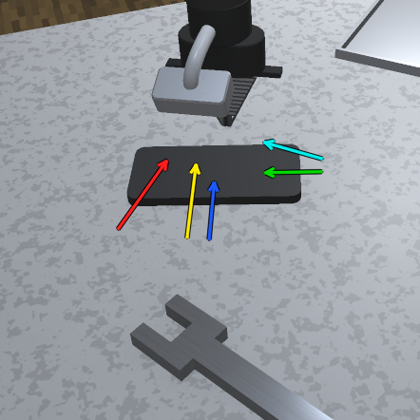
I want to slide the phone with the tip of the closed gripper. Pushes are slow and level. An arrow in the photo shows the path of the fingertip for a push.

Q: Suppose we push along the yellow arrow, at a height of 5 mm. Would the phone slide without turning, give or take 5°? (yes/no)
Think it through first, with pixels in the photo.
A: The push goes from (187, 237) to (195, 165).
In the photo, it goes mostly up.
The center of mass is at (215, 174).
The push's line passes left of the center of mass.
Pushing up, left of the center of mass, turns it clockwise.
Answer: no
